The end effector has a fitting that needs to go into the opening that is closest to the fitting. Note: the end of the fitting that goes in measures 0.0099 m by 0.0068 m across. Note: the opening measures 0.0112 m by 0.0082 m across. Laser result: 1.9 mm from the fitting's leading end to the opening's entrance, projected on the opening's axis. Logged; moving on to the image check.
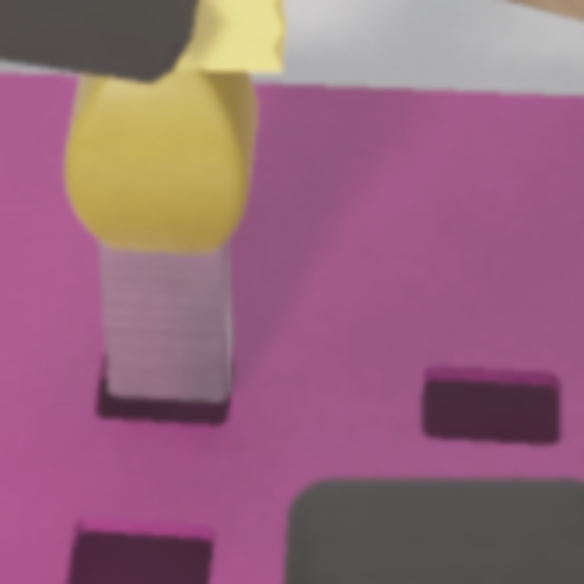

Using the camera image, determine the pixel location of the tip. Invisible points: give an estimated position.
[171, 370]

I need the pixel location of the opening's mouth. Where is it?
[164, 386]

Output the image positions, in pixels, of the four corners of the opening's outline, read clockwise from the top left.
[104, 346], [236, 354], [227, 426], [92, 418]

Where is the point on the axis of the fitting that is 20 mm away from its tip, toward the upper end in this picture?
[164, 193]

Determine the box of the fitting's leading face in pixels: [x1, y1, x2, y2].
[111, 338, 231, 402]

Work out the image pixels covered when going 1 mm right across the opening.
12.0

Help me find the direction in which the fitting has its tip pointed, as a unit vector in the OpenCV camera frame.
[0.06, 0.72, 0.69]

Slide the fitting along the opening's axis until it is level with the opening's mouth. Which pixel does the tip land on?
[172, 385]

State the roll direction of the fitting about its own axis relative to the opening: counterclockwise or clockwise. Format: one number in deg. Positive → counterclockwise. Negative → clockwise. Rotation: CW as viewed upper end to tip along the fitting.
0.0

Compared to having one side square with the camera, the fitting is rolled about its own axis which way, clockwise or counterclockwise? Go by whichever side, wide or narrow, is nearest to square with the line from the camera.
Clockwise
